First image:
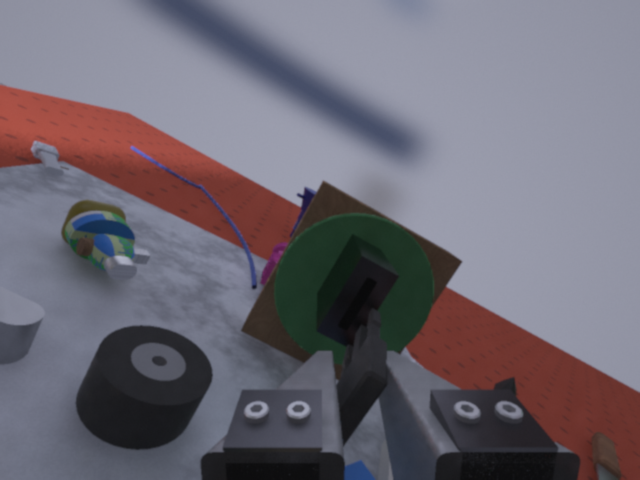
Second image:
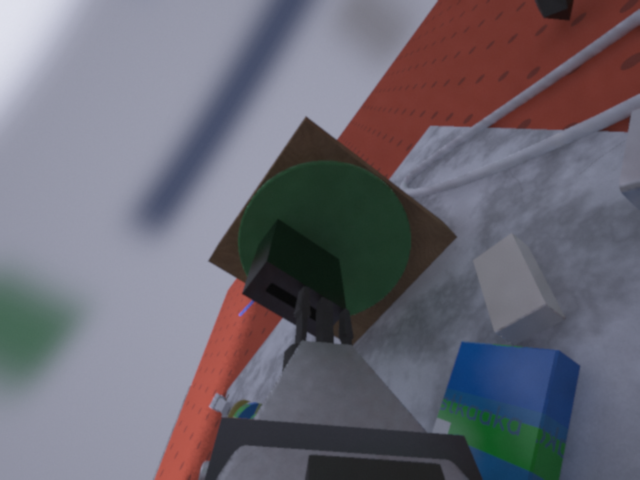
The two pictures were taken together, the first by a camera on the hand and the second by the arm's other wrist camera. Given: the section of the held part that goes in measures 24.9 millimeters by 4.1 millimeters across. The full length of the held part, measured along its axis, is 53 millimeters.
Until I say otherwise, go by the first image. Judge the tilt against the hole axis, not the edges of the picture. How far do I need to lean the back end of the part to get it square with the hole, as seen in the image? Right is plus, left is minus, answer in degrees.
9°
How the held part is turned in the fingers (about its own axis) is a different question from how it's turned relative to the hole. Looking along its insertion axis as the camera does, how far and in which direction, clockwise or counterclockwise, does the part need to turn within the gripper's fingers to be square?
It needs to turn 29° counterclockwise in the fingers.
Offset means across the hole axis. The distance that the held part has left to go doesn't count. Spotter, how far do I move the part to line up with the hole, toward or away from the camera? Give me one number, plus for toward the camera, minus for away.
+12 mm
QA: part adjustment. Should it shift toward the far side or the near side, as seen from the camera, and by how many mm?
Near side, 12 mm
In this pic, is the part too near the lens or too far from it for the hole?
Too far
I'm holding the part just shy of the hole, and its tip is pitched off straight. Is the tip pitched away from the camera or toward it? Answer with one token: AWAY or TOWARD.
AWAY
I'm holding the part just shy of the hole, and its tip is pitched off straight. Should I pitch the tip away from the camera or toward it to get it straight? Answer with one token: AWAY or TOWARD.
TOWARD
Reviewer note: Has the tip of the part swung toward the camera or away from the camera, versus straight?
The tip has swung 3° away from the camera.
